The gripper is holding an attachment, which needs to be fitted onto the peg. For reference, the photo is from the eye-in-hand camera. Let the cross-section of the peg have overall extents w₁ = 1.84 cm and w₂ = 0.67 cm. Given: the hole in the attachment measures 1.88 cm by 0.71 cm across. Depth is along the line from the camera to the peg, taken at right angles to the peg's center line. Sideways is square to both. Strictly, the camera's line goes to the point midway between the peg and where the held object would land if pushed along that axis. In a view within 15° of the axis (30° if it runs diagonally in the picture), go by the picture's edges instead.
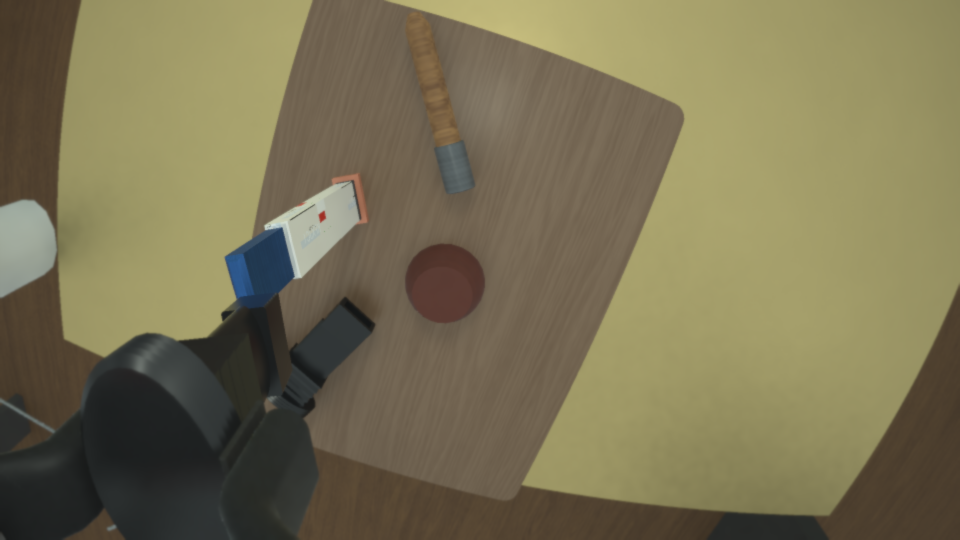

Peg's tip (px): (239, 286)
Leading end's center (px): (265, 334)
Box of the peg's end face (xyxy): [227, 261, 251, 310]
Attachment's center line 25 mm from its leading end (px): (244, 365)
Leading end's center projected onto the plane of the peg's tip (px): (273, 325)

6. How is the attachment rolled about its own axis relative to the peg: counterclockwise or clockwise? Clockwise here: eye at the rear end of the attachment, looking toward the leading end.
Clockwise

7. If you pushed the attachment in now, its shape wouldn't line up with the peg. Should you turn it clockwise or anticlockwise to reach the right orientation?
Turn it anticlockwise.

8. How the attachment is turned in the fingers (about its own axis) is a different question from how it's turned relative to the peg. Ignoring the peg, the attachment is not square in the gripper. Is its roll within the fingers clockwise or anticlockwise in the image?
Anticlockwise

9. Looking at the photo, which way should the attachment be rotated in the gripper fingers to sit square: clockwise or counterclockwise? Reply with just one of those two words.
clockwise

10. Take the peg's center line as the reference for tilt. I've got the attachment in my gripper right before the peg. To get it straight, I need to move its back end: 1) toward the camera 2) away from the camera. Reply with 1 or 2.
2

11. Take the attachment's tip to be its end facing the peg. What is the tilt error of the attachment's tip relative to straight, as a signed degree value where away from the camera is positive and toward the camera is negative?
+15°
